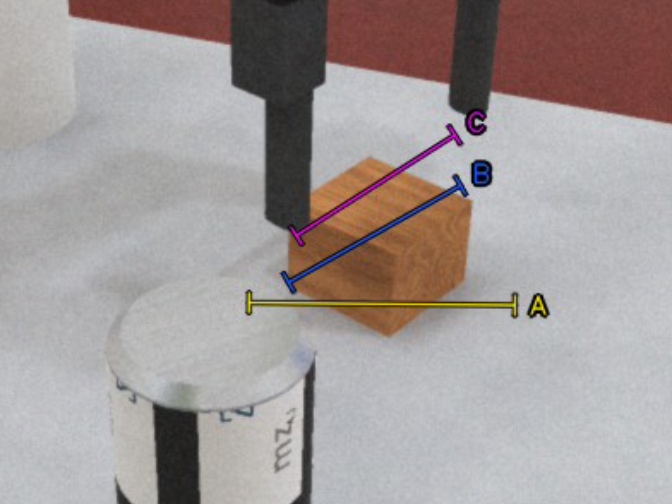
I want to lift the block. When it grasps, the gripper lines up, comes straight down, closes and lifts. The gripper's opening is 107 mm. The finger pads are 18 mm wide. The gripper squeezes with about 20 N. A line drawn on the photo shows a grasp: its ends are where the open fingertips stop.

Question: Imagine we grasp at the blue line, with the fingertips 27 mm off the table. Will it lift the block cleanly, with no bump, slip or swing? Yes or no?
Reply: Yes
